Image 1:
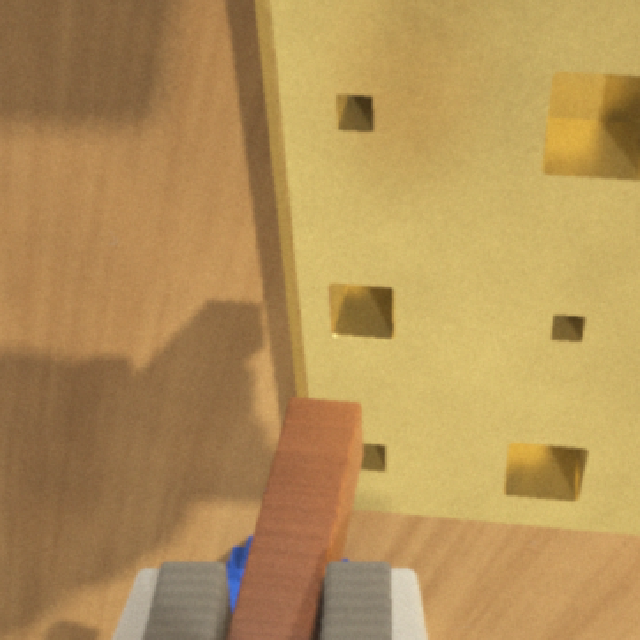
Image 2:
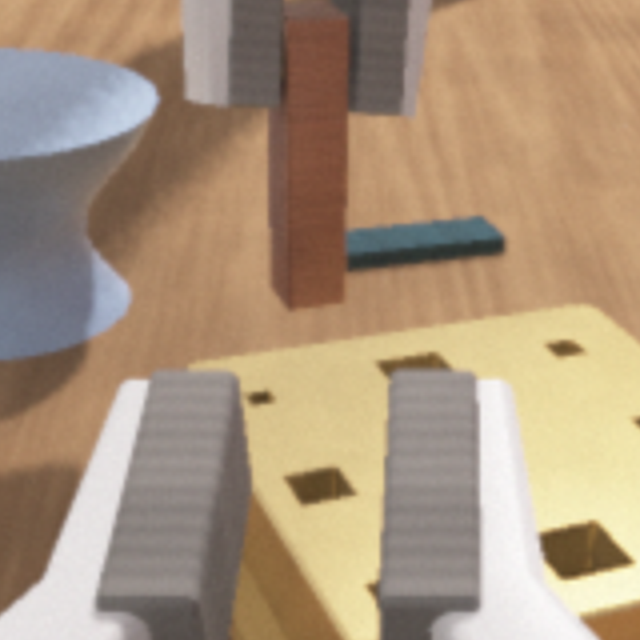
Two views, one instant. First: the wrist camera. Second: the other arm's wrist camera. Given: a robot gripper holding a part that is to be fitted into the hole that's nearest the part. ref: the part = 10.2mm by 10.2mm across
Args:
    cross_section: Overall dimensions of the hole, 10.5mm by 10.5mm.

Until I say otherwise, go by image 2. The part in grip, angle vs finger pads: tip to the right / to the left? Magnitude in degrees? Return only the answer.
right, 8°

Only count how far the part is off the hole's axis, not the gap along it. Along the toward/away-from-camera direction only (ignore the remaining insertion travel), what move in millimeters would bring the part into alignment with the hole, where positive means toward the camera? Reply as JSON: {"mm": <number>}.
{"mm": 6.6}

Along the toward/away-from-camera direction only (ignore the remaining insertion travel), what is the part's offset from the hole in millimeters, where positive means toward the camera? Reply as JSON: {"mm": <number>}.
{"mm": -6.6}

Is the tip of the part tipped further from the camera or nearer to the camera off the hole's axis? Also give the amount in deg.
0°

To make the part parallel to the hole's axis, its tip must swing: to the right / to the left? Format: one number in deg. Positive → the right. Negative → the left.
0

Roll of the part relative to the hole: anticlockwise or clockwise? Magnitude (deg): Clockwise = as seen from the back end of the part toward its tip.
0°
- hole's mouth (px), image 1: [362, 312]
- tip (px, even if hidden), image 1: [328, 423]
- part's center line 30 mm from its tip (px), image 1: [289, 589]
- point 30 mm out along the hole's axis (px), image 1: [333, 441]
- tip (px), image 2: [307, 296]
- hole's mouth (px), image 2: [320, 485]
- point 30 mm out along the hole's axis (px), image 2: [320, 332]
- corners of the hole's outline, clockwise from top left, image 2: [282, 475], [337, 465], [358, 494], [302, 505]
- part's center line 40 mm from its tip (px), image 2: [307, 59]
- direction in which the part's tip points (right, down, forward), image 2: [-0.05, 0.85, 0.53]
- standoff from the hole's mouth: 3.35 cm
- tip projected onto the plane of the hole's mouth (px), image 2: [307, 465]
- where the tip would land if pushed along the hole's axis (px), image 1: [361, 277]

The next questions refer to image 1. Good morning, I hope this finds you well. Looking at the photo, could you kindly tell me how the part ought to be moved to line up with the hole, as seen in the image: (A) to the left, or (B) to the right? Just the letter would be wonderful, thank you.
B

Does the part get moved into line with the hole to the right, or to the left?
right
